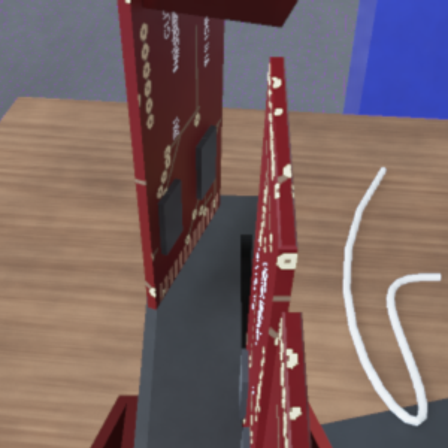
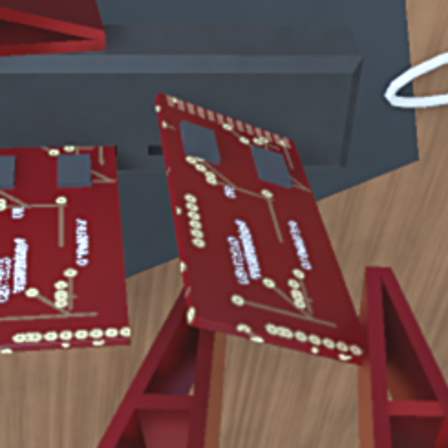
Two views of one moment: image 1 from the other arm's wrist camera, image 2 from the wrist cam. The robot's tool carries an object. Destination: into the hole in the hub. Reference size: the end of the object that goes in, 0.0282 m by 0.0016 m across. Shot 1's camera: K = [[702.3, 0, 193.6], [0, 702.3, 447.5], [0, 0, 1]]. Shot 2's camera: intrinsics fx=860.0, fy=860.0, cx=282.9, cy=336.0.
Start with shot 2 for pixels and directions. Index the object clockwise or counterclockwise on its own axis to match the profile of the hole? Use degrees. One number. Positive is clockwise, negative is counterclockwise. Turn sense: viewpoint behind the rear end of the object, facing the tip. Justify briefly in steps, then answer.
Across its tip, its midline runs from [156, 95] to [291, 143]
Matched to the hole, that would run from [151, 121] to [299, 119]
So it's rolled about 22° clockwise
Answer: -22
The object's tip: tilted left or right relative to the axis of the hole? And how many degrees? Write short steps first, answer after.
Tip at [226, 120]
50 mm back along its center line: [271, 288]
If it were straight, that would be at [271, 288]
The difference has a component of 0.0 px right
At about 6.74 px/mm, that's 0.0 / 6.74 = 0.0 mm
Its rear end leans asin(0.0 / 50) = 0° that way
Answer: 0°
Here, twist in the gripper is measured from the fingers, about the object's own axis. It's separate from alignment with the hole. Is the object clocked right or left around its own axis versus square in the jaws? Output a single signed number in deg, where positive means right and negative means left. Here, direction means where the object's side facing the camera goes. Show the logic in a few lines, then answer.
Across its tip, its midline runs from [156, 95] to [291, 143]
Square in the fingers, that would run from [151, 126] to [299, 114]
So it's rolled about 26° right
Answer: 26
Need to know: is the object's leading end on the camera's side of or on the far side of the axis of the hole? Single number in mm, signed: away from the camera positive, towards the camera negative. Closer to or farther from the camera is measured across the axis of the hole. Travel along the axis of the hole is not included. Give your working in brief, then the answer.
Shot 2: tip at [226, 120], hole at [219, 149]
Shot 1: tip at [185, 254], hole at [247, 288]
Let g be the gap along the axis, d the offset away from shot 2's camera, and s the offset to the right in shot 2
s ≈ 2.8 mm
In shot 2 it looks -4.9 mm out along the axis: 0.53 g + 0.85 d - 0.01 s = -4.9
In shot 1 it looks -11.3 mm across the axis (right is positive): 0.95 d - 0.32 s = -11.3
Solving: g = 8.4 mm, d = -11.0 mm
Answer: -11.0
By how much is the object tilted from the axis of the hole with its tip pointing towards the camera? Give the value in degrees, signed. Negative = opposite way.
0
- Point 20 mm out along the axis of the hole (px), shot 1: [253, 201]
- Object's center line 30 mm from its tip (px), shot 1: [181, 95]
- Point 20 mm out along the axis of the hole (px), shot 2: [232, 204]
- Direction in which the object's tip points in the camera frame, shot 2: [-0.18, -0.68, 0.71]
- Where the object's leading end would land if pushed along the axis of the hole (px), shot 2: [220, 98]
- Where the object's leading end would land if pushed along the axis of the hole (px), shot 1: [186, 288]
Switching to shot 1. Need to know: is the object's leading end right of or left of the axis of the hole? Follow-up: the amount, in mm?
Left, 11.3 mm
